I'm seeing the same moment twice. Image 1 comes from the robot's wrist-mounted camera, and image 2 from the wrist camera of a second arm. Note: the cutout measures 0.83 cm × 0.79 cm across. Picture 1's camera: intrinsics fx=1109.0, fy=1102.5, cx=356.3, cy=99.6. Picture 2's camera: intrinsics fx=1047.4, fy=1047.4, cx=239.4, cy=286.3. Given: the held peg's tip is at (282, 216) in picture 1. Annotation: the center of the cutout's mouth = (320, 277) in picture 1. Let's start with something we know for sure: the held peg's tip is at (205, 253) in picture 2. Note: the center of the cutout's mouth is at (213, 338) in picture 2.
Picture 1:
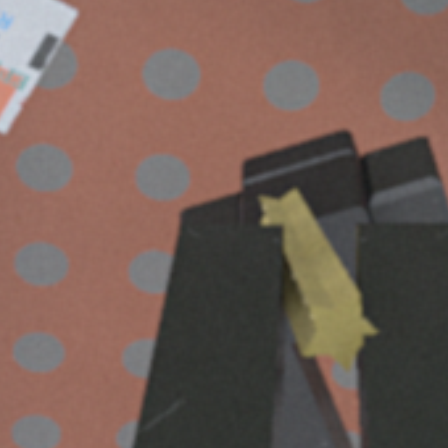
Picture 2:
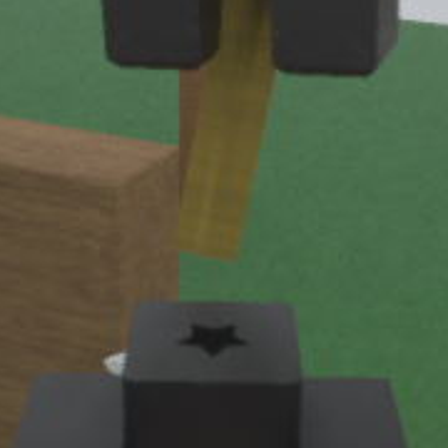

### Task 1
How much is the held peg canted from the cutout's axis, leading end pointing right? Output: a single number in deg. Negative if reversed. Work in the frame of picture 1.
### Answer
-7
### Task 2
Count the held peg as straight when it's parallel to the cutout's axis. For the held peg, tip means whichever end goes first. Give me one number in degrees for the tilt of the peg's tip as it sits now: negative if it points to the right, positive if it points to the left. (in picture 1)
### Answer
+7°
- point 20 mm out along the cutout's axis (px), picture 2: (216, 160)
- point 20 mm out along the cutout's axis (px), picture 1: (329, 368)
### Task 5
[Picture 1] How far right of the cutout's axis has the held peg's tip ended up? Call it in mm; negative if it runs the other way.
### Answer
-4.5
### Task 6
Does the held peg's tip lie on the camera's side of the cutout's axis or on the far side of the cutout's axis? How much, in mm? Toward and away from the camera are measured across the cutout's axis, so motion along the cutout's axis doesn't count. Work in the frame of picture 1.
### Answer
camera's side, 12.9 mm
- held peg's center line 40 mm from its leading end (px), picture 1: (331, 315)
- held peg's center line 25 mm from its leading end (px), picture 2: (248, 40)
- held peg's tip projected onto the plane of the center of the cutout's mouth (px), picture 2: (204, 285)
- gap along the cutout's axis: 4.2 mm
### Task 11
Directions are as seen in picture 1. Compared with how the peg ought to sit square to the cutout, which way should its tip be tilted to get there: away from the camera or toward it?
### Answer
Toward it
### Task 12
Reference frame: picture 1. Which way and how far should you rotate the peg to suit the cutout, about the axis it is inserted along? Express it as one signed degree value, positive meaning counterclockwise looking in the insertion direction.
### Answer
+9°
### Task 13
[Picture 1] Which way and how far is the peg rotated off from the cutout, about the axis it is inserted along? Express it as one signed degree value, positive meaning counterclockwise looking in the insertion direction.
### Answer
-9°
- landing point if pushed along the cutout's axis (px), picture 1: (281, 200)
